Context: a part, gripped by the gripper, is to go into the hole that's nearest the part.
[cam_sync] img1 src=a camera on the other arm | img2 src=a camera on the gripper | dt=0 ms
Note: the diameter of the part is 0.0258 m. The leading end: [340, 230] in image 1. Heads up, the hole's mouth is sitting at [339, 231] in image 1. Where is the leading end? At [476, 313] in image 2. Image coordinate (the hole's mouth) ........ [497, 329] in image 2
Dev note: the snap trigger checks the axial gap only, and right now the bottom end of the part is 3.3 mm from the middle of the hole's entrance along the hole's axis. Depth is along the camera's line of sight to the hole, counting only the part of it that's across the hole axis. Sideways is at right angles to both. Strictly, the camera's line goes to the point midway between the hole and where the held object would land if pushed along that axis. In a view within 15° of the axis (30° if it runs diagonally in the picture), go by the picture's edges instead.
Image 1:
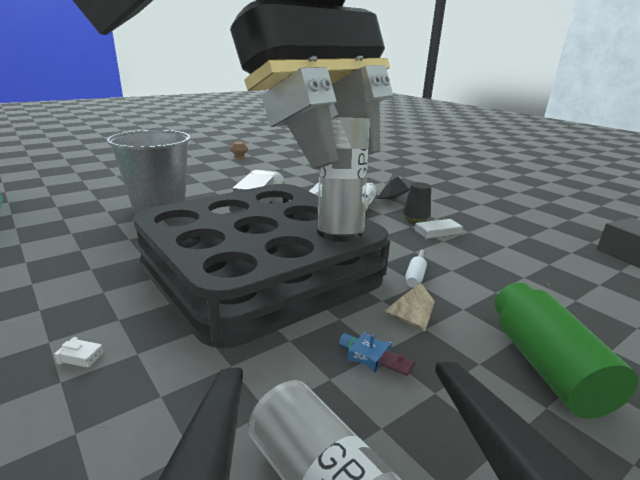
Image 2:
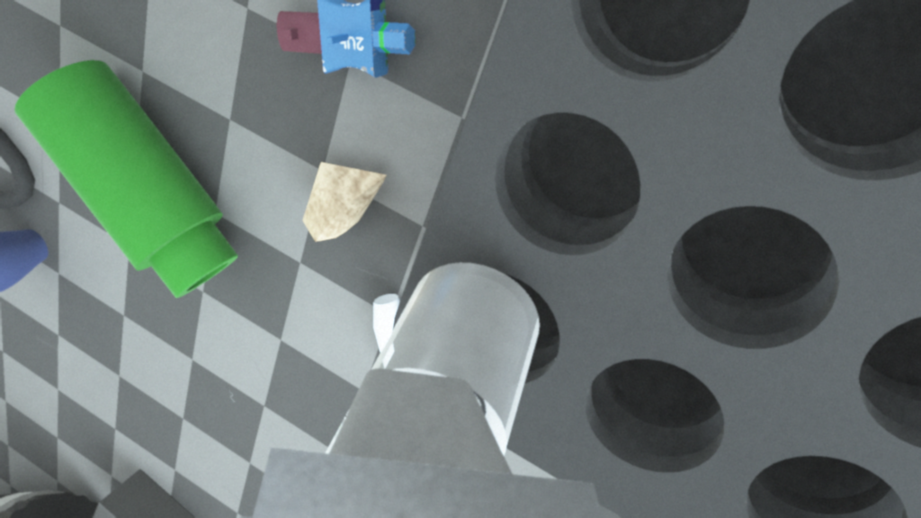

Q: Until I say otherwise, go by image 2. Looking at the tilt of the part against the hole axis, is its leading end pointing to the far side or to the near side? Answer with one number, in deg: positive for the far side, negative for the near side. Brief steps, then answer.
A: Leading end at [476, 313]
10 mm back along its center line: [462, 346]
If it were straight, that would be at [455, 337]
The difference has a component of 3.4 px to the far side
At about 4.14 px/mm, that's 3.4 / 4.14 = 0.8 mm
Its back end leans asin(0.8 / 10) = 5° that way, so its leading end points to the near side
Answer: -5

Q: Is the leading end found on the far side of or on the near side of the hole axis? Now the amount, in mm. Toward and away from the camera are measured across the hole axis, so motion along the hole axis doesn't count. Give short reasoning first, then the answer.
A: Image 2: leading end at [476, 313], hole at [497, 329]
Image 1: leading end at [340, 230], hole at [339, 231]
Let g be the gap along the axis, d the offset away from image 2's camera, and s the offset to the right in image 2
s ≈ -5.4 mm
In image 2 it looks -0.1 mm out along the axis: 0.6 g + 0.8 d + 0.03 s = -0.1
In image 1 it looks 0.6 mm out along the axis: 0.91 g + 0.21 d + 0.35 s = 0.6
Solving: g = 3.3 mm, d = -2.4 mm
Answer: near side, 2.4 mm

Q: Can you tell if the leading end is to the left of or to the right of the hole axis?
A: left

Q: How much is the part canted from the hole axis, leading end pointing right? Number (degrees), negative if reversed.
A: -11
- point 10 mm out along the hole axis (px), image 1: [340, 215]
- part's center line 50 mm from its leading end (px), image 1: [344, 138]
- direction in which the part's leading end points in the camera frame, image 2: [0.27, -0.56, 0.78]
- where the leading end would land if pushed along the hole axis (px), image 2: [482, 305]
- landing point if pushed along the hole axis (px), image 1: [340, 236]
